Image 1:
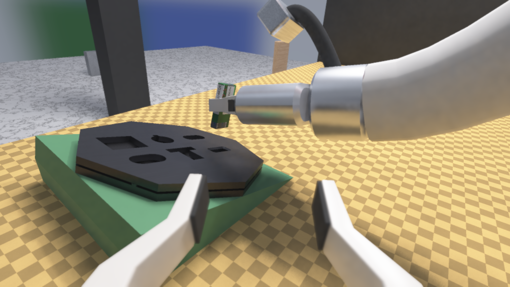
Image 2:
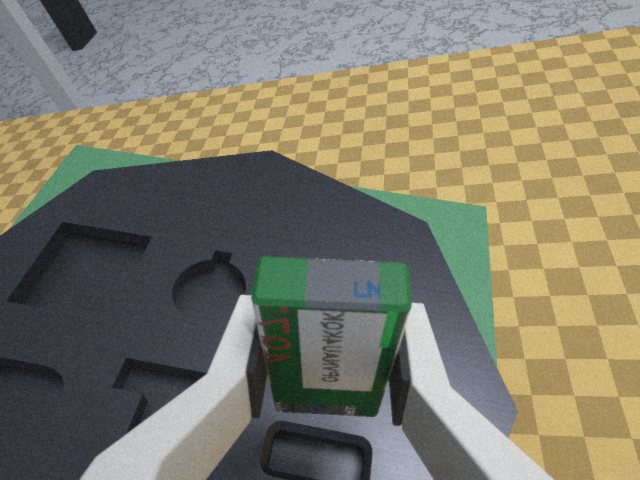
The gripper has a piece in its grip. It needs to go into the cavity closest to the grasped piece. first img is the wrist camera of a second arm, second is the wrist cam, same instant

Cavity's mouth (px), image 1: (219, 149)
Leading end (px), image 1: (219, 127)
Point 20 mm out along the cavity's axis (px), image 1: (222, 133)
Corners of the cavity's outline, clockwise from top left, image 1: (208, 148), (223, 146), (230, 149), (214, 151)
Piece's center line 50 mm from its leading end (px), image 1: (227, 85)
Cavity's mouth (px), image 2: (316, 455)
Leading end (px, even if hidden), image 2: (327, 396)
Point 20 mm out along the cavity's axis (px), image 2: (319, 433)
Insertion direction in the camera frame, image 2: [-0.04, 0.63, 0.78]
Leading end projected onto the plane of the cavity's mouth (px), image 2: (322, 428)
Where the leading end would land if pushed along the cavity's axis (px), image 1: (215, 147)
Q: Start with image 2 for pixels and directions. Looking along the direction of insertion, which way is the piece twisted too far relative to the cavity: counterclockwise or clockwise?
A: counterclockwise
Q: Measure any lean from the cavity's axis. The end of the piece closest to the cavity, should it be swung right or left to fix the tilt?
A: It should be swung left.
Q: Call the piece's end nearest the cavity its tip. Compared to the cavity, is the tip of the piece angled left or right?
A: Right.
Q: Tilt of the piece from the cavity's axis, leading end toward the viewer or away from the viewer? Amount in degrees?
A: Away, 1°
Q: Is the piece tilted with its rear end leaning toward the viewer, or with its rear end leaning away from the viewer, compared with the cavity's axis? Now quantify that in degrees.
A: Toward, 1°
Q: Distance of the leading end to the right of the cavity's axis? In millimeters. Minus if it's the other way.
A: 0.7
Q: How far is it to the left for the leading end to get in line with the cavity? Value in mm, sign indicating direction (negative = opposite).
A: 0.7
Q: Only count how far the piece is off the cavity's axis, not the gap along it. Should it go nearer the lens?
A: Yes
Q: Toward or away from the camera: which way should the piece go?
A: Toward the camera
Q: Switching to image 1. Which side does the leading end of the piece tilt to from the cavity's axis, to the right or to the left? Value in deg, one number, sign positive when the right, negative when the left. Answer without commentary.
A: 0
